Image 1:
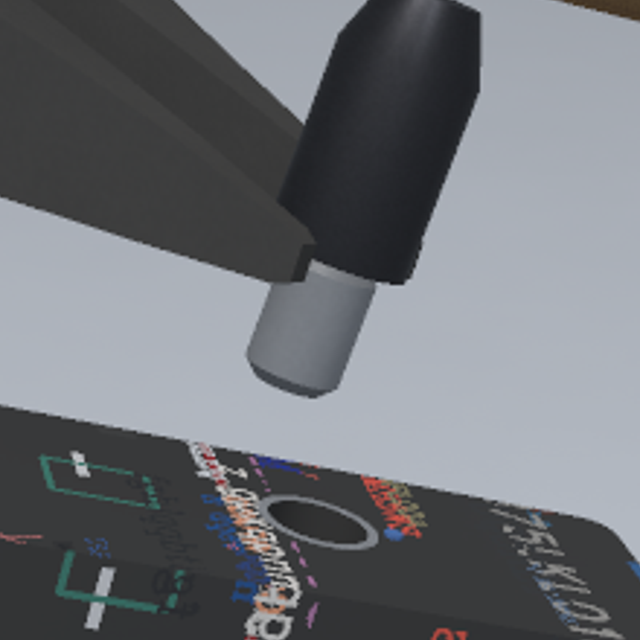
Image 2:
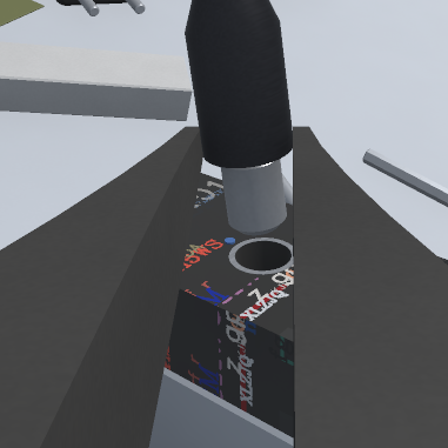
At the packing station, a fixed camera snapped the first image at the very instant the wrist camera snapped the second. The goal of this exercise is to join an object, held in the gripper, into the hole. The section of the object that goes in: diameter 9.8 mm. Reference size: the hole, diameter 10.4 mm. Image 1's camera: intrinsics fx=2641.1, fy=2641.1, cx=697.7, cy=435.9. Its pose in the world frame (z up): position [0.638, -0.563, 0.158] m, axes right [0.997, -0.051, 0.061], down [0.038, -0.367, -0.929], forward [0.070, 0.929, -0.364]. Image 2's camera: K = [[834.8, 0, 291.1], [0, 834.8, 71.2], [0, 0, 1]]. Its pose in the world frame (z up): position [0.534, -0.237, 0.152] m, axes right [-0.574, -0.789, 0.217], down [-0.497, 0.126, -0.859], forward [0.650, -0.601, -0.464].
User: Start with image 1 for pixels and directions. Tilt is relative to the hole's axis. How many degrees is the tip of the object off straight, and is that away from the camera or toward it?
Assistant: 4°, toward the camera
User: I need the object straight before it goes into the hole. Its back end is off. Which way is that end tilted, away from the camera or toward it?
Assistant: Away from the camera.
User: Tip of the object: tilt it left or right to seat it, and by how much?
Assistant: Right by 4°
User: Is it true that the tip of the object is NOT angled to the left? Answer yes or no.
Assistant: no
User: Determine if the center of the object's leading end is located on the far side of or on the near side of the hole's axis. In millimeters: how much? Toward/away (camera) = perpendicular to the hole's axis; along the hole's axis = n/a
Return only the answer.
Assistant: Far side, 5.5 mm
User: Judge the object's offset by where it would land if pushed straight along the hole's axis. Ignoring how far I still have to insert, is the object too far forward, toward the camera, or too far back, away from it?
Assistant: It's too far back.
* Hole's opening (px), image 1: [318, 522]
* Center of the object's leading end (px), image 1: [286, 384]
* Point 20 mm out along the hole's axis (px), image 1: [374, 337]
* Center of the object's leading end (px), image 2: [258, 225]
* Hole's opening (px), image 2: [263, 255]
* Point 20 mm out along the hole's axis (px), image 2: [261, 155]
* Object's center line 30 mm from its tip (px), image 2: [236, 54]
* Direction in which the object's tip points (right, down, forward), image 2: [0.11, 0.94, 0.31]
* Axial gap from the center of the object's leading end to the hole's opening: 11.2 mm
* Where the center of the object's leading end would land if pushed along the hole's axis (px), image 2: [259, 282]
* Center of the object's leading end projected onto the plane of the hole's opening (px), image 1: [256, 485]
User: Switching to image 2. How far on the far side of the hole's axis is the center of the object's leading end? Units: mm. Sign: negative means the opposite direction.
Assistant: -8.8
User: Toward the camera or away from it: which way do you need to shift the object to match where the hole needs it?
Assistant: Away
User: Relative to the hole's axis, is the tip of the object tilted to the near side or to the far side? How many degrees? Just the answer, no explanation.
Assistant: Near side, 1 degree
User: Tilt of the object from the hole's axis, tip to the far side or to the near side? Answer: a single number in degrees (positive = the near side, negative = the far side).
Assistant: 1
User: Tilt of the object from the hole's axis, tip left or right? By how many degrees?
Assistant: Right, 6 degrees
